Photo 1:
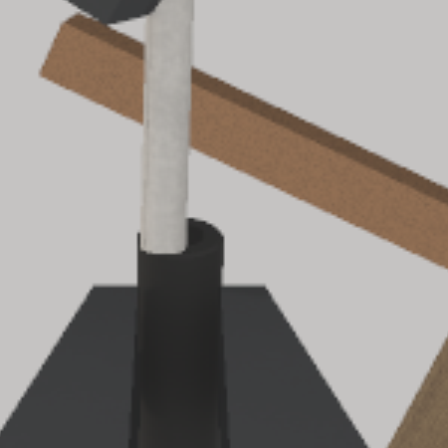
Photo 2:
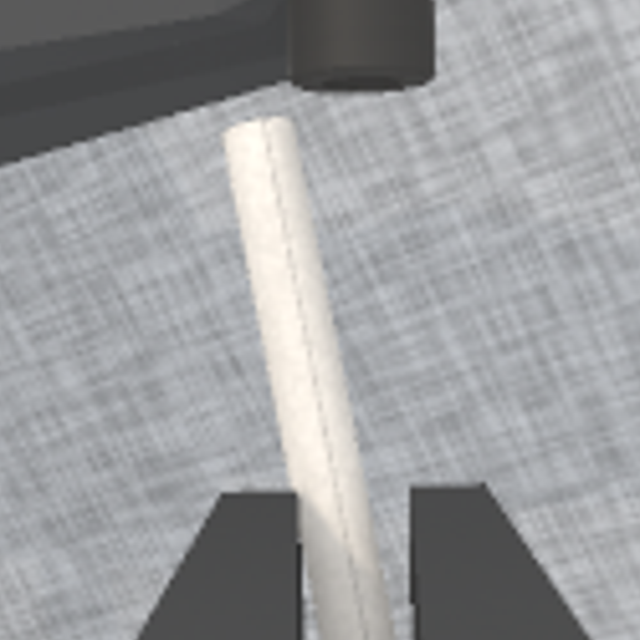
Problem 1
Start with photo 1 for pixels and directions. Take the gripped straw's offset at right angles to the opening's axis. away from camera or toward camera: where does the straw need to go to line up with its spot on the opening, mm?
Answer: away from camera, 7.7 mm

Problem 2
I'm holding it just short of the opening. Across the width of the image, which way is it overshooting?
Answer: To the left.

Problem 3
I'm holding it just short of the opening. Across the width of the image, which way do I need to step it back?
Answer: To the right.

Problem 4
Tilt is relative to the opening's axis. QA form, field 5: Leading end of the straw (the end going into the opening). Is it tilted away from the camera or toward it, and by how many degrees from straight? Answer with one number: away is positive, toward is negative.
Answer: -11°

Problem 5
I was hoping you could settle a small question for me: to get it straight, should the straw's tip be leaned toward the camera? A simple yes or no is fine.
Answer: No
